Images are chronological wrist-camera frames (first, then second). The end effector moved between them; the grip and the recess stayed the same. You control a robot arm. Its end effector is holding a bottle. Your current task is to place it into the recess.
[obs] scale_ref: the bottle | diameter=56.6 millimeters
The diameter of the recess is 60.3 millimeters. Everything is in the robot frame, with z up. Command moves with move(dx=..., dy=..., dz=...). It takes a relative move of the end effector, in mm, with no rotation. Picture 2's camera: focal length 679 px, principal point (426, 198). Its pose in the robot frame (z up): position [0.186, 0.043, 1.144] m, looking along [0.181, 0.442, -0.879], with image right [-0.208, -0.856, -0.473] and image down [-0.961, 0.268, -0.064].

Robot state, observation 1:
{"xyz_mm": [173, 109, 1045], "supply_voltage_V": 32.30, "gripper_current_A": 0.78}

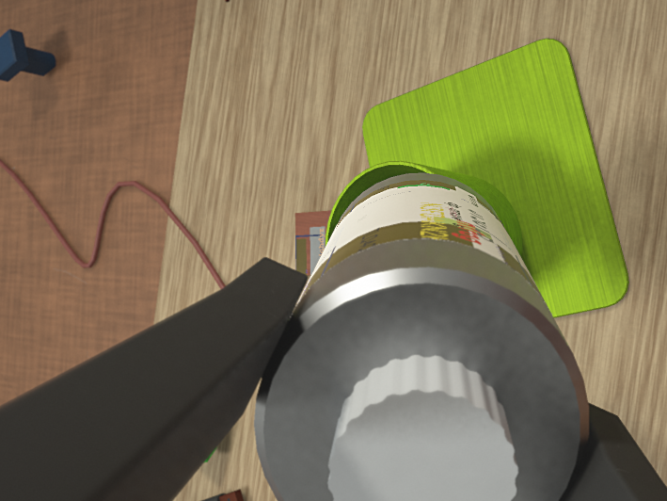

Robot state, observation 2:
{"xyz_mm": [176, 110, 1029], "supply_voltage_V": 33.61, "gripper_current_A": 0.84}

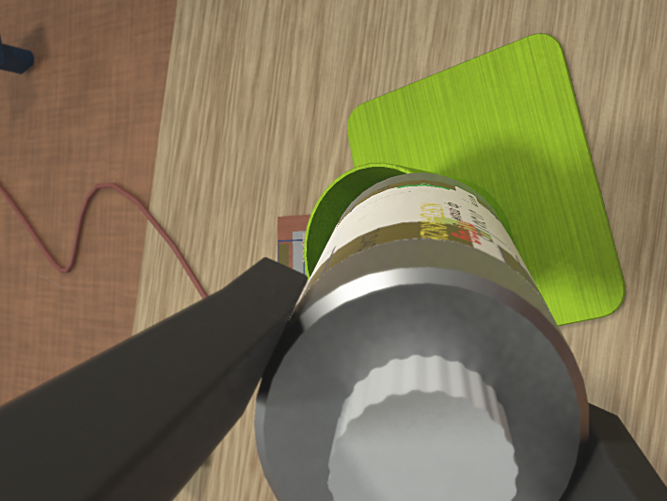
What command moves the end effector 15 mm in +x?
move(dx=15, dy=0, dz=0)
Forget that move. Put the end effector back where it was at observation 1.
move(dx=-3, dy=-1, dz=16)
